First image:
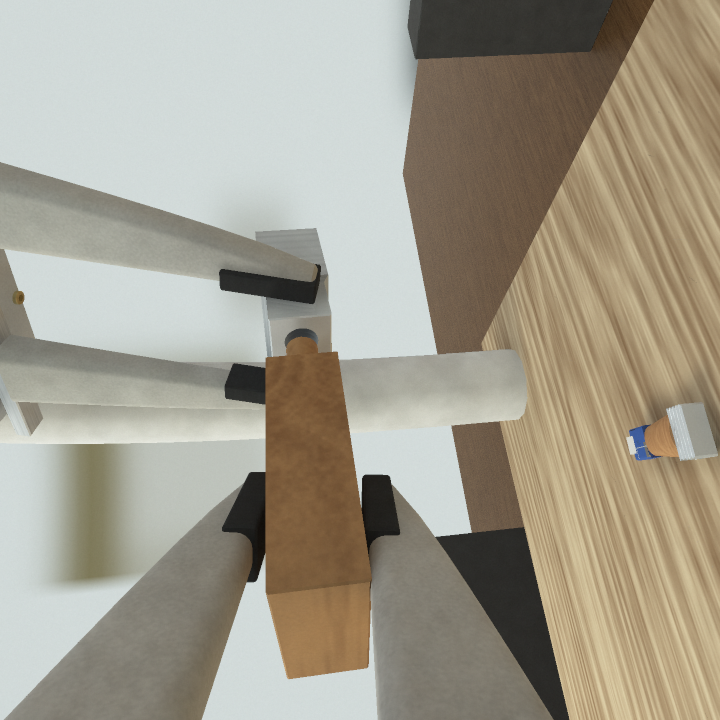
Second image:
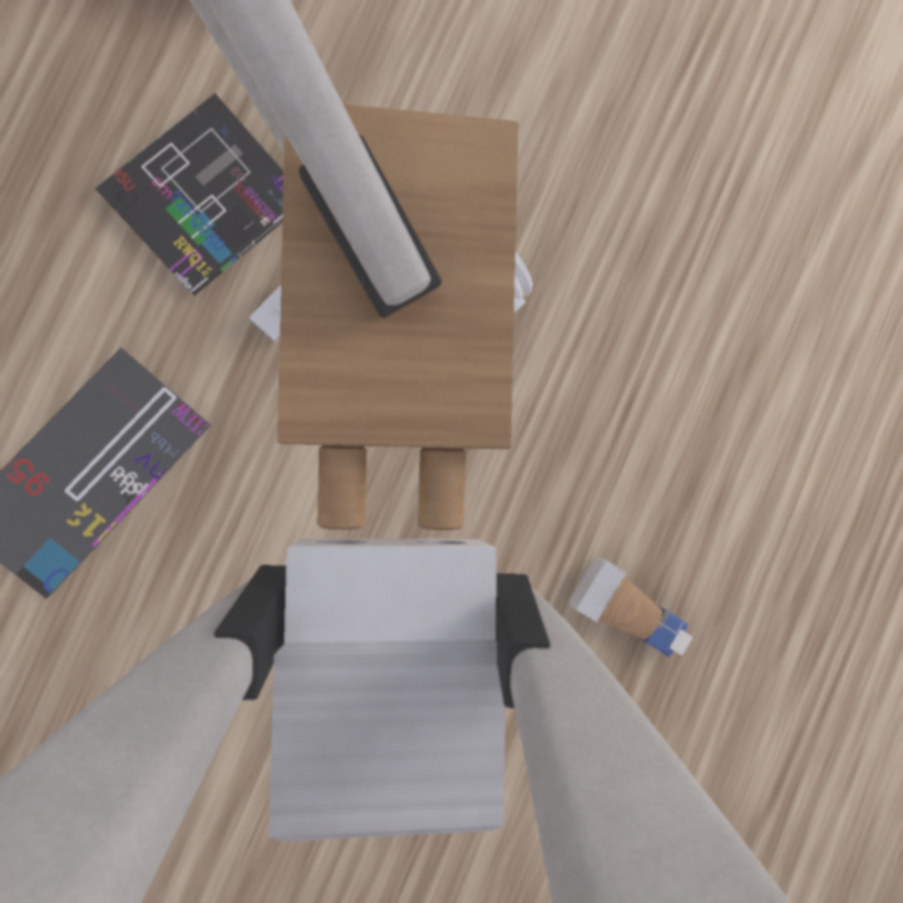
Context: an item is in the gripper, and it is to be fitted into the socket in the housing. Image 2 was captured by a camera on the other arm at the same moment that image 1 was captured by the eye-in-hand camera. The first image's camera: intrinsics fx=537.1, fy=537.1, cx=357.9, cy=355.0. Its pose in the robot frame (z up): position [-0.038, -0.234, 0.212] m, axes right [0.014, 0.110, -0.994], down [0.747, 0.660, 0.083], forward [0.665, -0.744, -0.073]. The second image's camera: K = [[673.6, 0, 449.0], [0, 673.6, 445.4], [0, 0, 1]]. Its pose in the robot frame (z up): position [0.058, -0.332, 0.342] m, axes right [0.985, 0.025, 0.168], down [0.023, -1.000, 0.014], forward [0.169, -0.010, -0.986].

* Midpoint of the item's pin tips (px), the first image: [304, 371]
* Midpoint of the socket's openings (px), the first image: [302, 365]
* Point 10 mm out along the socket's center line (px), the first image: [306, 389]
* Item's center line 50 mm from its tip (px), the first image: [315, 524]
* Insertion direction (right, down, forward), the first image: [-0.18, -0.65, 0.74]
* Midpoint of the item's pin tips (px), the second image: [391, 527]
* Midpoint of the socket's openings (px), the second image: [391, 542]
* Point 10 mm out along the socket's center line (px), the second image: [392, 488]
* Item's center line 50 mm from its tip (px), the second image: [397, 259]
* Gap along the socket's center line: 2.6 mm
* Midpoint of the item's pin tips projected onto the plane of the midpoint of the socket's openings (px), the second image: [391, 542]
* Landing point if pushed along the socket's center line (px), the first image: [303, 365]
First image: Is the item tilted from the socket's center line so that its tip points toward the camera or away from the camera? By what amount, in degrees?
0 deg
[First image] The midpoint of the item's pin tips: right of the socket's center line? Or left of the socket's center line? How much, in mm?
Right, 0.1 mm
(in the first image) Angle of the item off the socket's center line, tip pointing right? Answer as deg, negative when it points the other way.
+3
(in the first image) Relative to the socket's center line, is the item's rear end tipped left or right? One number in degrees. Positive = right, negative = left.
-3
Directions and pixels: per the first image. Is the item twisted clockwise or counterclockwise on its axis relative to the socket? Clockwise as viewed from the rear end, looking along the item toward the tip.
Counterclockwise
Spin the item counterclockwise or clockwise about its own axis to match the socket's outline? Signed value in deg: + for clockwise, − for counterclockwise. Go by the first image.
+2
